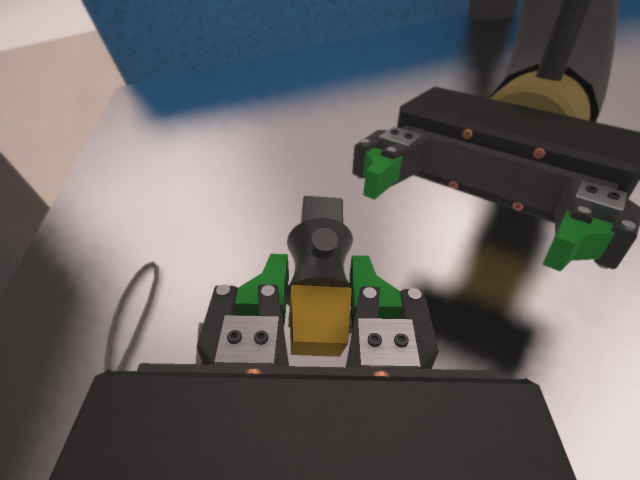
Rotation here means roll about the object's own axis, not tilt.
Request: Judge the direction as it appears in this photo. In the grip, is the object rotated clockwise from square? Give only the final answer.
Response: Yes
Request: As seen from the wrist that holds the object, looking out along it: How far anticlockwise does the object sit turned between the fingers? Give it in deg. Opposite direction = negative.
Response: -5
